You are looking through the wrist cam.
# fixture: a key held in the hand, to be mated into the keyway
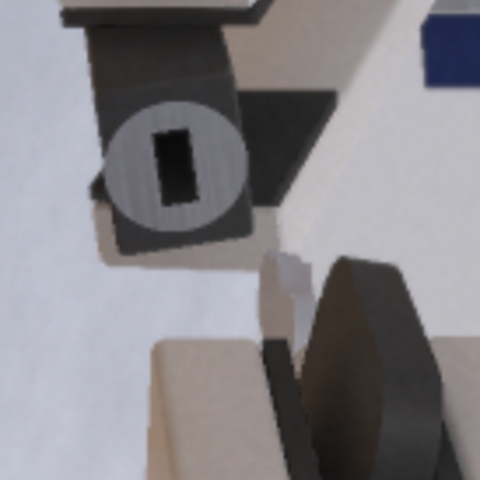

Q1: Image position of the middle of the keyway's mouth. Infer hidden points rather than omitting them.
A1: x=175, y=167
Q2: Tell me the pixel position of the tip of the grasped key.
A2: x=278, y=263
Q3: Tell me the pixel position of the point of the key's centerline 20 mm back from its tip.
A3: x=309, y=372
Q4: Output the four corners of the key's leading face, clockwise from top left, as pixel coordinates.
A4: x=265, y=249, x=297, y=255, x=292, y=277, x=259, y=272
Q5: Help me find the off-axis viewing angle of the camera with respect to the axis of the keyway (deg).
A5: 26°
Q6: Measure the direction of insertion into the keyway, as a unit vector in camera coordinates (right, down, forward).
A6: [0.00, -0.49, 0.87]
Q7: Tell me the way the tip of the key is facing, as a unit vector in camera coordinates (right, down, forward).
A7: [0.01, -0.42, 0.91]
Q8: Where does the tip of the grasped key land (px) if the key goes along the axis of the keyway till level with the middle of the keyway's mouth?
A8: x=245, y=130
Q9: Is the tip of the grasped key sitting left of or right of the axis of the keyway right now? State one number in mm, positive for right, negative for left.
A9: +6.6
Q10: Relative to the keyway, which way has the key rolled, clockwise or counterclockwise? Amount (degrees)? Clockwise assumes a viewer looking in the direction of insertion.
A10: clockwise, 20°
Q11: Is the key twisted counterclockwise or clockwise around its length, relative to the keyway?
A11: clockwise
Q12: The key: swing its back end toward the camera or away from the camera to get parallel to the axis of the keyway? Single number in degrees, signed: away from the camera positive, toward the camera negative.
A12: +5
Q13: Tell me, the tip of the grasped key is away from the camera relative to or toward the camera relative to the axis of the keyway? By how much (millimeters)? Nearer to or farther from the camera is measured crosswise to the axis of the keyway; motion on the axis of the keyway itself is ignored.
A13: toward, 2.0 mm
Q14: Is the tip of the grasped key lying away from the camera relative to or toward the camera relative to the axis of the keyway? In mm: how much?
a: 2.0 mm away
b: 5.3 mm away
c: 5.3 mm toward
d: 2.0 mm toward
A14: d
